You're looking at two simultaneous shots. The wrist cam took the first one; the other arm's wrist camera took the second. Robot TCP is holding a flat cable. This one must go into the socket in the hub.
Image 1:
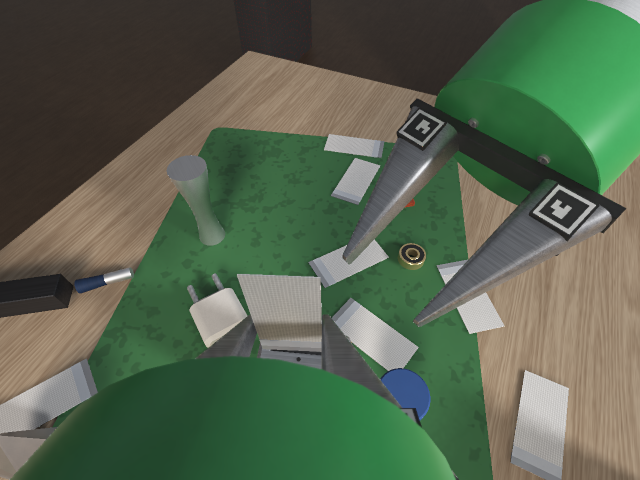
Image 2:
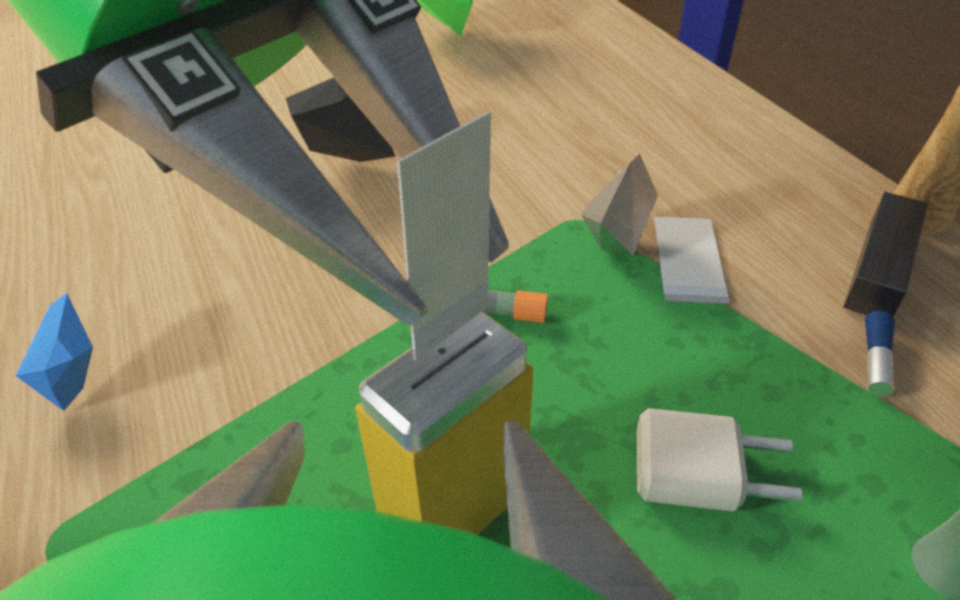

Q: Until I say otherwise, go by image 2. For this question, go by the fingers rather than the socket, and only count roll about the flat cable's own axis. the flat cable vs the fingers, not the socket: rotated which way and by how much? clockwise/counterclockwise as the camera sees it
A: clockwise, 3°
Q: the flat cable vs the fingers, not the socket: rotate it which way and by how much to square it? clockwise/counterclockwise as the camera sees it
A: counterclockwise, 3°
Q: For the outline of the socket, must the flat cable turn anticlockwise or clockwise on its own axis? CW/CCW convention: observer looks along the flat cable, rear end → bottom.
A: clockwise
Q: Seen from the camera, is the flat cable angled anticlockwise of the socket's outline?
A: Yes
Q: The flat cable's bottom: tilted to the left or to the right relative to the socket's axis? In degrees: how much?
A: left, 1 degree
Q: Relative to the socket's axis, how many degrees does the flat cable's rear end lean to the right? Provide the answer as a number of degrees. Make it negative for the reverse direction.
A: 1
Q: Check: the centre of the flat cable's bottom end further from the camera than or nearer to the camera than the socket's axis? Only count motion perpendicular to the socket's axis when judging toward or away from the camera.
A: further
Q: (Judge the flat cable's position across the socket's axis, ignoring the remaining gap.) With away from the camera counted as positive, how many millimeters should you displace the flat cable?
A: -3.3 mm
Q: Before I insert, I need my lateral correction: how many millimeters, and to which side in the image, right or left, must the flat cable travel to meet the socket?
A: 0.6 mm, left
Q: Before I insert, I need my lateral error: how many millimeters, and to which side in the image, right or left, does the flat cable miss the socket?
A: 0.6 mm, right
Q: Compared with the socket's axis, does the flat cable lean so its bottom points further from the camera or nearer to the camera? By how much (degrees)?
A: 0 degrees
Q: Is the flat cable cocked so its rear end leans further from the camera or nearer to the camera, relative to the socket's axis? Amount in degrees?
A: 0 degrees
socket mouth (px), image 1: (299, 351)
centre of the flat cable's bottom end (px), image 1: (292, 349)
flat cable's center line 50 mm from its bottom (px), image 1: (281, 291)
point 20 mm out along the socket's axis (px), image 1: (297, 333)
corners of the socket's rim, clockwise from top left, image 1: (270, 347), (329, 352), (329, 355), (270, 350)
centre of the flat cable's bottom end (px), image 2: (452, 332)
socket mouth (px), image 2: (451, 359)
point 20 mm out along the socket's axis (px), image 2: (448, 305)
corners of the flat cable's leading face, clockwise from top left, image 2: (414, 358), (485, 306), (487, 307), (416, 360)
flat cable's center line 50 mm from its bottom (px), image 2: (447, 172)
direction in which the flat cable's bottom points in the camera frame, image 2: [0.00, 0.72, 0.69]
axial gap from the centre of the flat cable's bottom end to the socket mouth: 6.9 mm
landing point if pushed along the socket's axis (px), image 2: (453, 349)
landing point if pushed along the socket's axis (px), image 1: (293, 355)
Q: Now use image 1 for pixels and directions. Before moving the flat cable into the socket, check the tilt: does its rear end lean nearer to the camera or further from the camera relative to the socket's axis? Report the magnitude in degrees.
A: further, 1 degree
